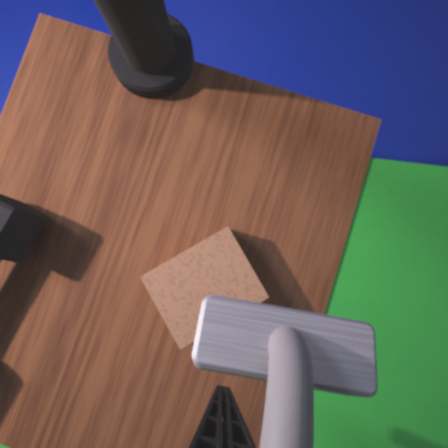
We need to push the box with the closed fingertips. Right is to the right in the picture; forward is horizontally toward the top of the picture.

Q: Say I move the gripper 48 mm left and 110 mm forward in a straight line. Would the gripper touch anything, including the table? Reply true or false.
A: false
